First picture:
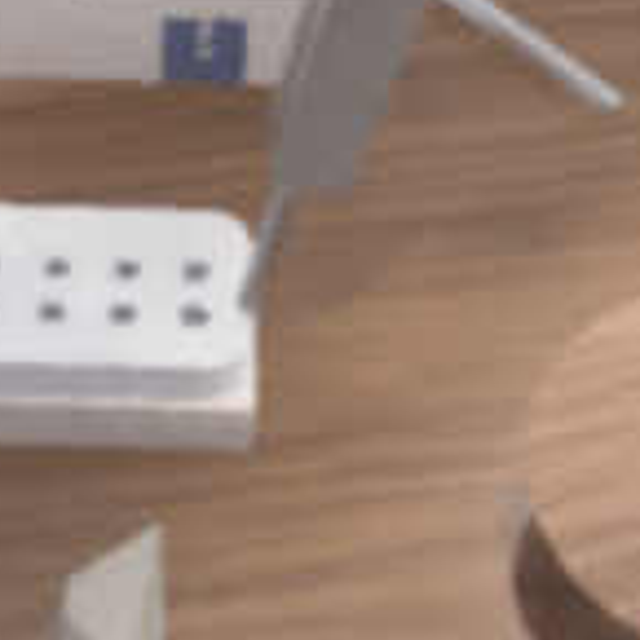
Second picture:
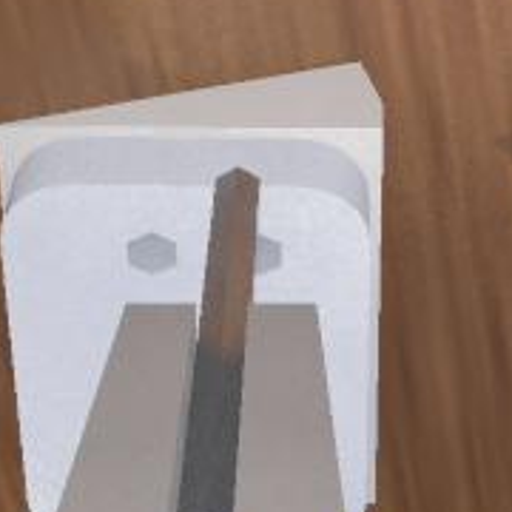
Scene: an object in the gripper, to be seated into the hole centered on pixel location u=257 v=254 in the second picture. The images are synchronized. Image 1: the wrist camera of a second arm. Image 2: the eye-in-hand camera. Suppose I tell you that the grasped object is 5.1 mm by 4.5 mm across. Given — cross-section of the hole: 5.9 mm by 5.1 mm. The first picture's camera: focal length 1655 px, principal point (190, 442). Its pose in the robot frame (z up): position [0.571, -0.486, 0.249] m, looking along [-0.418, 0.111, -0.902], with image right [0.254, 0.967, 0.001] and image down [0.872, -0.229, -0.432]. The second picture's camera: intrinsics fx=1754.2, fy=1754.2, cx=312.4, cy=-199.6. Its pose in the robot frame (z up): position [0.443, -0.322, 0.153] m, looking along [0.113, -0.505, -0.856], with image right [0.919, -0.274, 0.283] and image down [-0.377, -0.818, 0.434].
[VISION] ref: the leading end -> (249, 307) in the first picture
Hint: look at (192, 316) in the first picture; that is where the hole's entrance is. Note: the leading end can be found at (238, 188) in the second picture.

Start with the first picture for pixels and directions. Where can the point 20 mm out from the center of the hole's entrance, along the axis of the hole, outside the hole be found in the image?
(194, 220)
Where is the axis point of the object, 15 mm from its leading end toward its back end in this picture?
(273, 239)
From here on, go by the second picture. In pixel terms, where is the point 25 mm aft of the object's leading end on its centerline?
(226, 321)
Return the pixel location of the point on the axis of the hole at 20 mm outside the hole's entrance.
(248, 400)
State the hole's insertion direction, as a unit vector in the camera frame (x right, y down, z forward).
[0.01, -0.45, 0.89]
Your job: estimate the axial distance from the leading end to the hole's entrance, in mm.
1 mm
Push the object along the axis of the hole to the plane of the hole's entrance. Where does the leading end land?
(238, 184)
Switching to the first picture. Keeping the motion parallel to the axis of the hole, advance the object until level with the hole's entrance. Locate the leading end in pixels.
(249, 310)
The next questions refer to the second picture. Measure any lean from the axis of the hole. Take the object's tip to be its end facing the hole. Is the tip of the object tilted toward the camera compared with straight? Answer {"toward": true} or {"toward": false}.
{"toward": false}
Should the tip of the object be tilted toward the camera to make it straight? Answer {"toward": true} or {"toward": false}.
{"toward": true}
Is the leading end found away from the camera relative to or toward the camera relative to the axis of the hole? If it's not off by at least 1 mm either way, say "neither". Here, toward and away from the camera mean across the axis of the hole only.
toward
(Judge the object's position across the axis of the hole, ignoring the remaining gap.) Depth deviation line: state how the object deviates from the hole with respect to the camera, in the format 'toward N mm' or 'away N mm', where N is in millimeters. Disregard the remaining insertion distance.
toward 9 mm
